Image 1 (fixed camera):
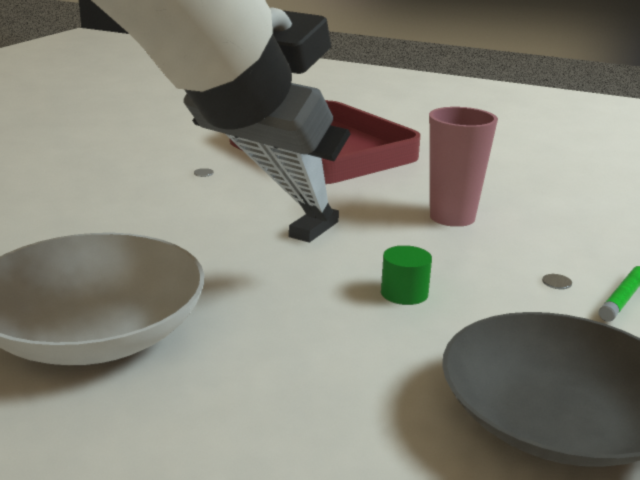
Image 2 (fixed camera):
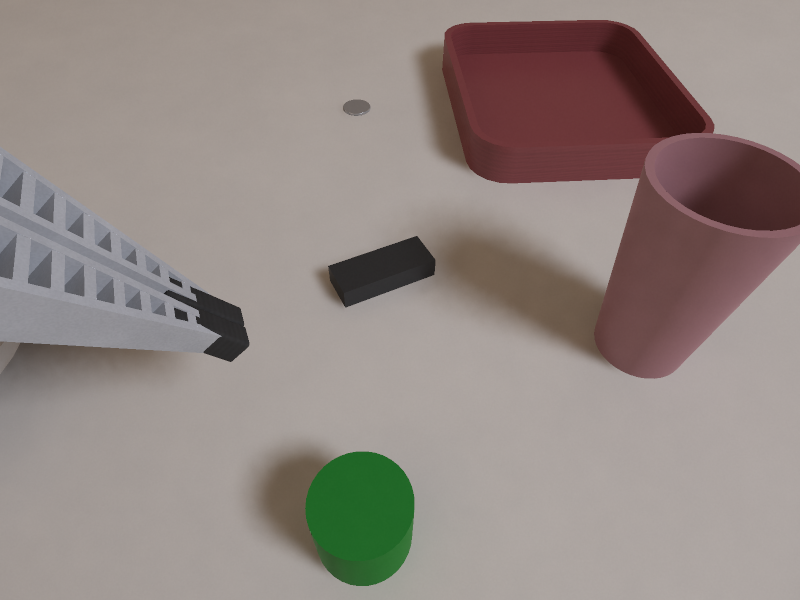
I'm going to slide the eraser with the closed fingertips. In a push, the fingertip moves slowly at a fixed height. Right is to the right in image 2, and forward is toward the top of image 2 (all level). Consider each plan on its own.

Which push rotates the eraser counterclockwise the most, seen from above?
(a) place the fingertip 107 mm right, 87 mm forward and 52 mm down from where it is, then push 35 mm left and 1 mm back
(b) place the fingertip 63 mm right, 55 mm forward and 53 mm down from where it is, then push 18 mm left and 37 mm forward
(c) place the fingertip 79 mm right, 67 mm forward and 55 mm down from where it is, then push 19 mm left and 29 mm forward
(c)

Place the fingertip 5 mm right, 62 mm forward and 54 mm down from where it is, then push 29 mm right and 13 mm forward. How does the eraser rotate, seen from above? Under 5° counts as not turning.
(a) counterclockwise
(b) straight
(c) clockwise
b

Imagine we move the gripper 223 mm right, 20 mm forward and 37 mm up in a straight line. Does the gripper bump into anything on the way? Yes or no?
Yes

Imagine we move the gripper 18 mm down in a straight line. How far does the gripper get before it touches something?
All the way

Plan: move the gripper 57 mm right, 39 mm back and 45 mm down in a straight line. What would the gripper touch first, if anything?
The cylinder

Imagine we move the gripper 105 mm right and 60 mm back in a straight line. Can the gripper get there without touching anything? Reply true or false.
true

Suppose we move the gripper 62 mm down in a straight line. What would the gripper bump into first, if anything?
The table
